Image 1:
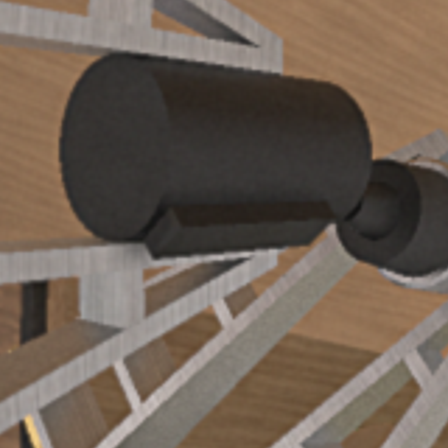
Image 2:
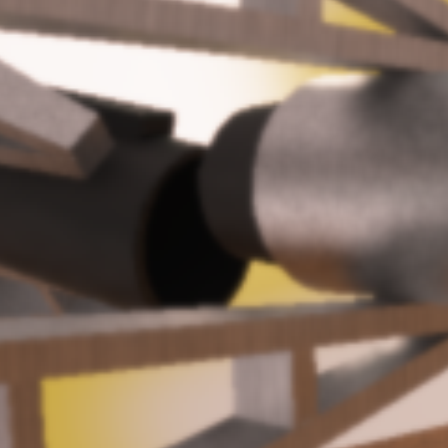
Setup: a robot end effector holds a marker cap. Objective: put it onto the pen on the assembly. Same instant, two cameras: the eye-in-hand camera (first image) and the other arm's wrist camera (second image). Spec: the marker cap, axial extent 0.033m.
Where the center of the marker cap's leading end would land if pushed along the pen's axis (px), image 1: [337, 161]

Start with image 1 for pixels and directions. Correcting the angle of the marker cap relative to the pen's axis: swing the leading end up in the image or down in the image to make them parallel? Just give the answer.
Down

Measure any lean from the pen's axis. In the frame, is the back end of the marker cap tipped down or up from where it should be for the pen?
down
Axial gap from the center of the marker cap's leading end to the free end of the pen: 5 mm
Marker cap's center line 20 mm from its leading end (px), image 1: [199, 150]
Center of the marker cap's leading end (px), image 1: [315, 154]
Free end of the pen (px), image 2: [216, 182]

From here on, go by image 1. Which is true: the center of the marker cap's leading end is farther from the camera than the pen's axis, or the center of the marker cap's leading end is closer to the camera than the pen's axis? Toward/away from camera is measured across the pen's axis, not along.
Farther

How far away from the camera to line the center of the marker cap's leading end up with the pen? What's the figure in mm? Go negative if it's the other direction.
-4
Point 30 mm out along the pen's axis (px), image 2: [58, 177]
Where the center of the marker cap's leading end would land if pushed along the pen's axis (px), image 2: [228, 239]
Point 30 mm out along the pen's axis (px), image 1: [175, 150]
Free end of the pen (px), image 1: [347, 202]
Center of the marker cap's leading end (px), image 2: [200, 237]

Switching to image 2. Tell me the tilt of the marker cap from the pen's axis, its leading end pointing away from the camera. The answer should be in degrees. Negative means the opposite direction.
8
